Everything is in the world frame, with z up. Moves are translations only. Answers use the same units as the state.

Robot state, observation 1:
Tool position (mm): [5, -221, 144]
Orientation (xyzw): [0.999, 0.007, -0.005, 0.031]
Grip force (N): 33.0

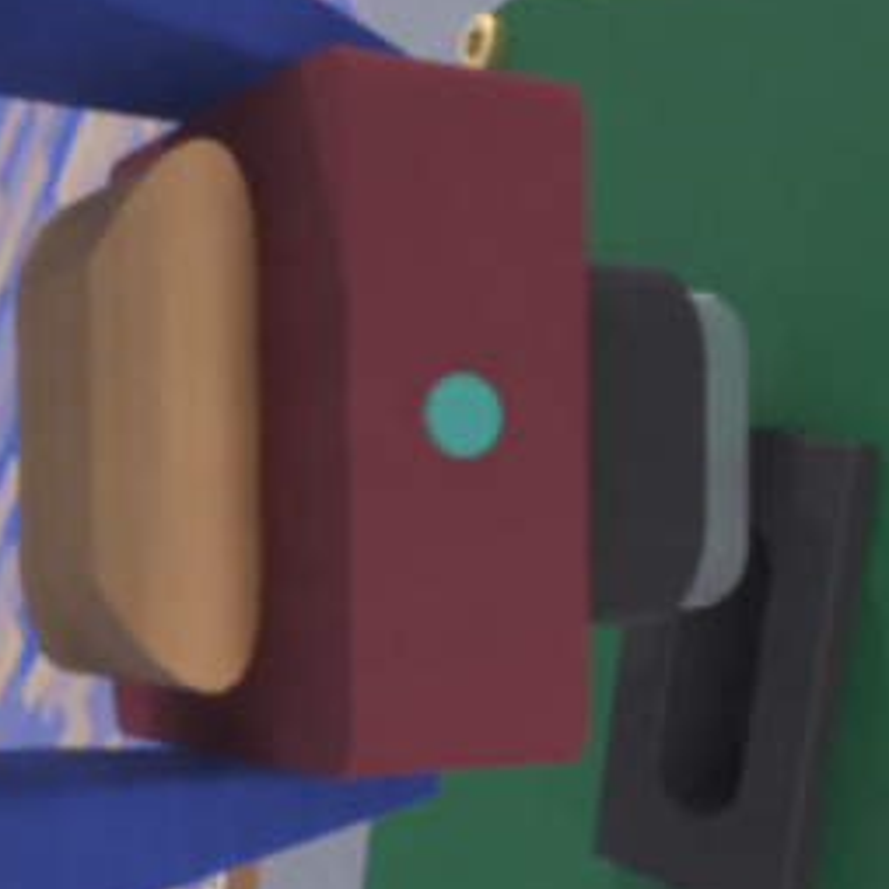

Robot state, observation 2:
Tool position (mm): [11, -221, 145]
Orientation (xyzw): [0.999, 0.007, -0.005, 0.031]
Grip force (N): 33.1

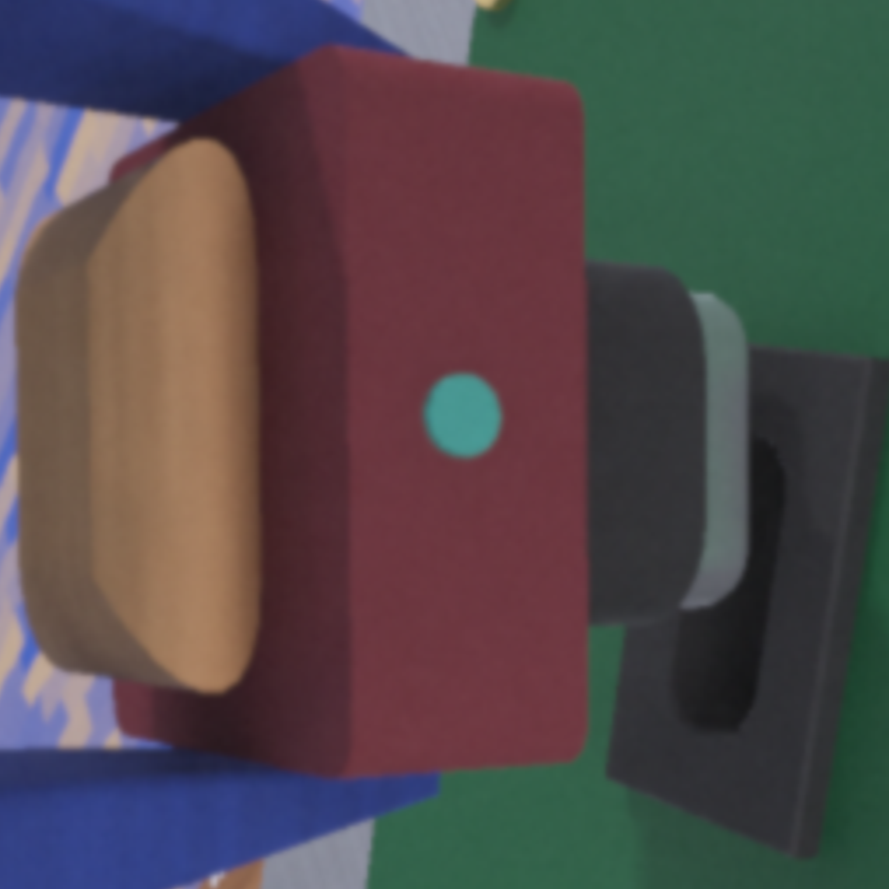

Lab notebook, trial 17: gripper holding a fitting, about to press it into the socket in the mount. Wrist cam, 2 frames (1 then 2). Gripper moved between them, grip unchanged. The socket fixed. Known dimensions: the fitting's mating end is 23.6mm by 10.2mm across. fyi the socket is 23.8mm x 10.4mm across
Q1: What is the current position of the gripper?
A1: [11, -221, 145]

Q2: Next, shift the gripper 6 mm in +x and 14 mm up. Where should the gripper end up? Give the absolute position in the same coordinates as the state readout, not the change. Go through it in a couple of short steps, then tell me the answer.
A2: Now at [11, -221, 145]
Move by [6, 0, 14]
x: 11 + 6 = 17
y: -221 + 0 = -221
z: 145 + 14 = 159
=> [17, -221, 159]

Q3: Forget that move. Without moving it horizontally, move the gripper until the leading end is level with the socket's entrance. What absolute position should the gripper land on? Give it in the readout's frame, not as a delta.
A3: [11, -221, 141]
